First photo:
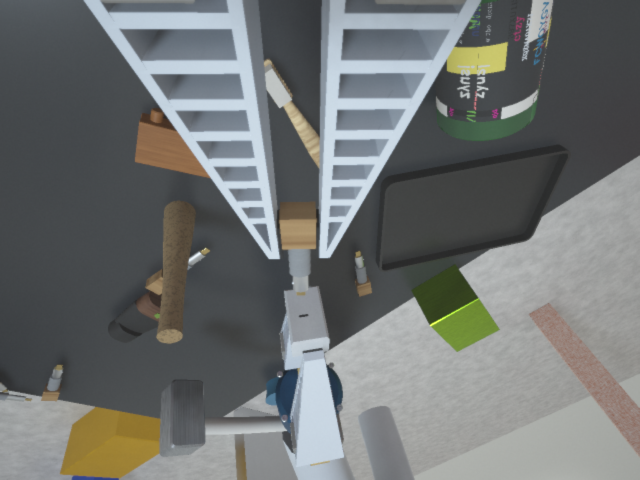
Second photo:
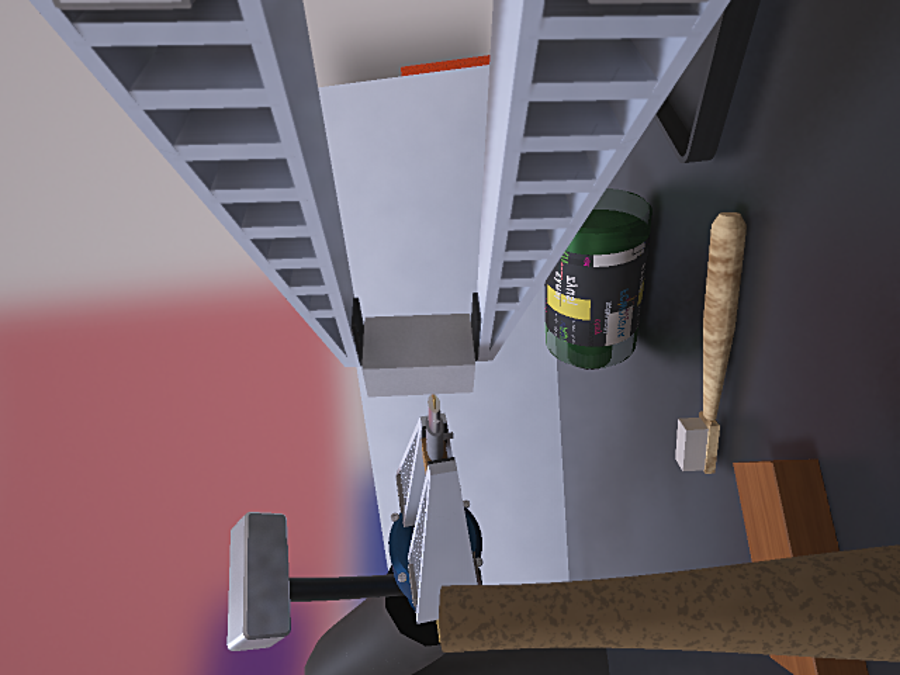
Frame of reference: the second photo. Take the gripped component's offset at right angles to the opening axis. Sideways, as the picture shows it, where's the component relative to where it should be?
Too far right
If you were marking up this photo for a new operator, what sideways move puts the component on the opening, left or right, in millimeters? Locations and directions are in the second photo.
Left, 5.7 mm
